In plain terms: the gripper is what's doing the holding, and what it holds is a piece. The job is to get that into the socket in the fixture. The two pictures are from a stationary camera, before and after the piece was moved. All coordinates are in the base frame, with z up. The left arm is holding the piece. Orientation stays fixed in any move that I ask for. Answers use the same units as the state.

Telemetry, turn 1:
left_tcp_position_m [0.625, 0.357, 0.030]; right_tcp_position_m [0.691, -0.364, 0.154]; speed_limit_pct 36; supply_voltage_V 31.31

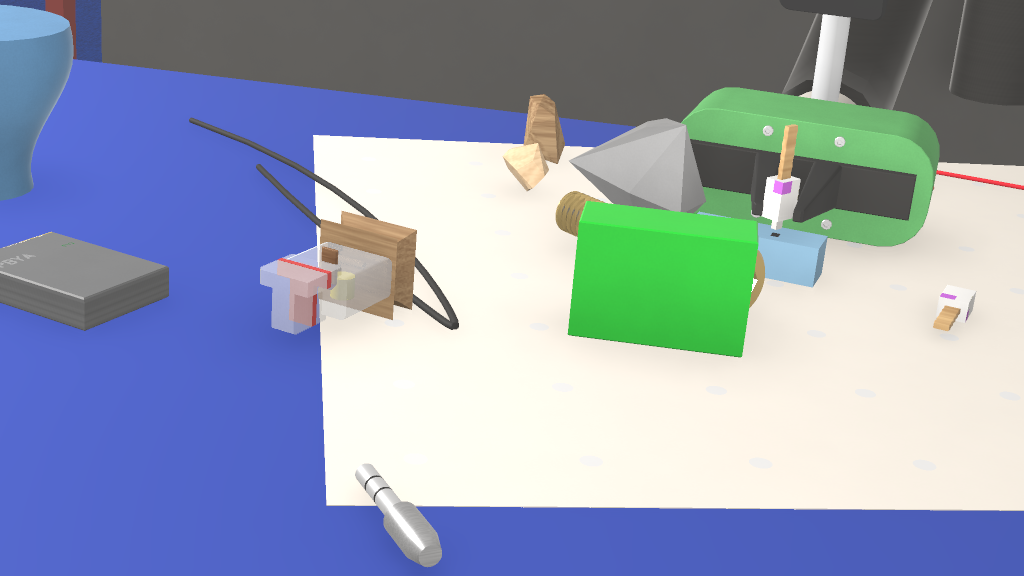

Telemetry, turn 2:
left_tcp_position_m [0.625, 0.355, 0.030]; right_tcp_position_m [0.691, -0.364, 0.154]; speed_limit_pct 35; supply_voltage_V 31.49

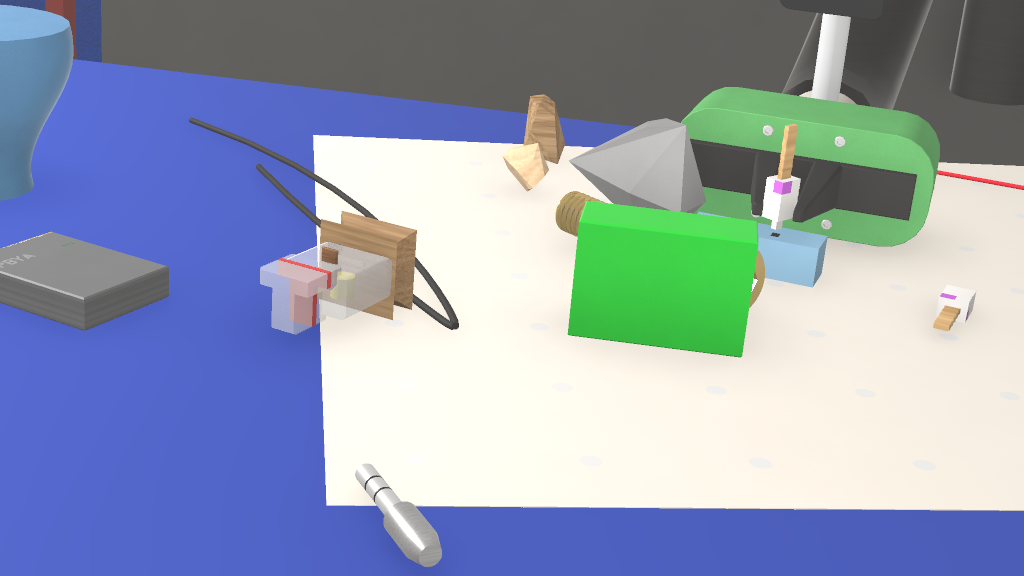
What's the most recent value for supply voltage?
31.49 V
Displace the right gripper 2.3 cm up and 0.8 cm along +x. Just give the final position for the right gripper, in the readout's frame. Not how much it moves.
[0.699, -0.364, 0.177]
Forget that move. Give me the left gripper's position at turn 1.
[0.625, 0.357, 0.030]
